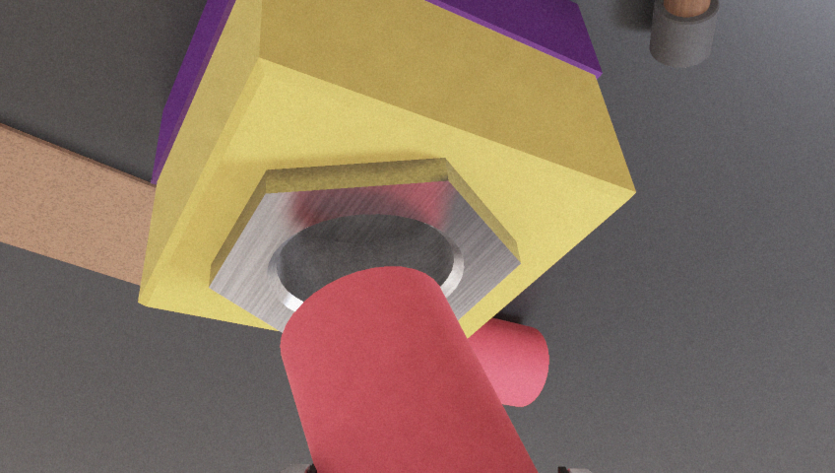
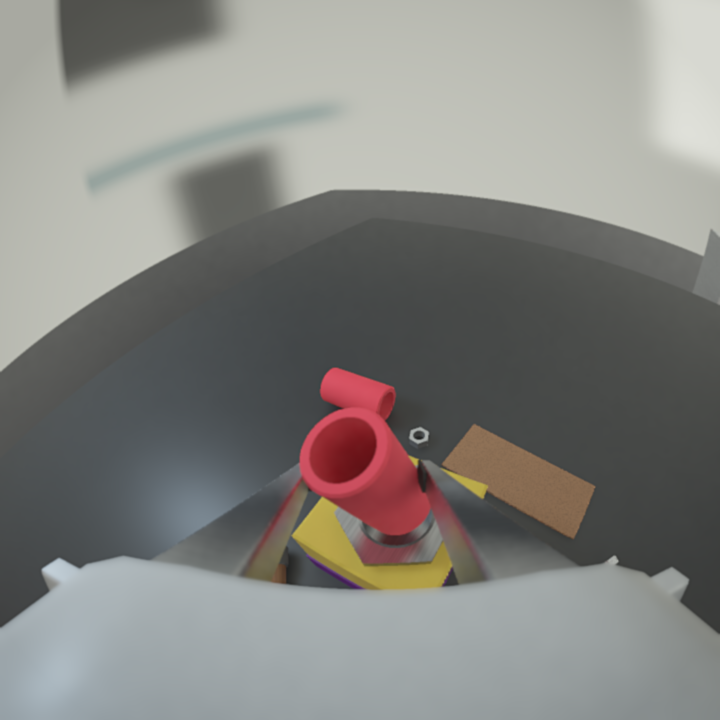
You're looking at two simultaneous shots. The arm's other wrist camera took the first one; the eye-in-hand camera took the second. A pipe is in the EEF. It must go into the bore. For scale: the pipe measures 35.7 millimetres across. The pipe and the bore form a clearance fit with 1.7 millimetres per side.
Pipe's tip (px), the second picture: (397, 501)
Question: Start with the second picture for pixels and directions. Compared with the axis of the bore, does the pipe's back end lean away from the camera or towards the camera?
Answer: Towards
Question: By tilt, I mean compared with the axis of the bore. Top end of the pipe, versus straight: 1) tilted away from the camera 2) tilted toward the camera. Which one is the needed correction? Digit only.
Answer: 1
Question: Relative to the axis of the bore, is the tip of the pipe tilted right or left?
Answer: Right
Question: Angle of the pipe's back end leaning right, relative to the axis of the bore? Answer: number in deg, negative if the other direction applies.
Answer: -16
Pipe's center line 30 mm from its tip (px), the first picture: (415, 452)
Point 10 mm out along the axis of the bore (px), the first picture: (369, 314)
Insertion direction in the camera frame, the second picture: [0.13, 0.77, 0.62]
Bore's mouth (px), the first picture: (366, 275)
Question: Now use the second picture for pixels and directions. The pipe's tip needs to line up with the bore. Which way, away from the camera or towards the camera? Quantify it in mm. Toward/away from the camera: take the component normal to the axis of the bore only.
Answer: Away, 0.5 mm
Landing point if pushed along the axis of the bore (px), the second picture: (398, 512)
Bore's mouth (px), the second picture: (396, 511)
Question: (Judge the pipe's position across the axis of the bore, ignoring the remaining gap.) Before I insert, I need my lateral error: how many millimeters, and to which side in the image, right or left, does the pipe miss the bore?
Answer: 0.9 mm, right
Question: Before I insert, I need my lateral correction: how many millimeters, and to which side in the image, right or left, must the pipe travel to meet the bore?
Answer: 0.9 mm, left
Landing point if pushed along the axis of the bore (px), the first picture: (362, 274)
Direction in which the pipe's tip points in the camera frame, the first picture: [-0.36, -0.65, 0.67]
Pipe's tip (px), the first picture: (365, 328)
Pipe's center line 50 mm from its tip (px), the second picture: (358, 465)
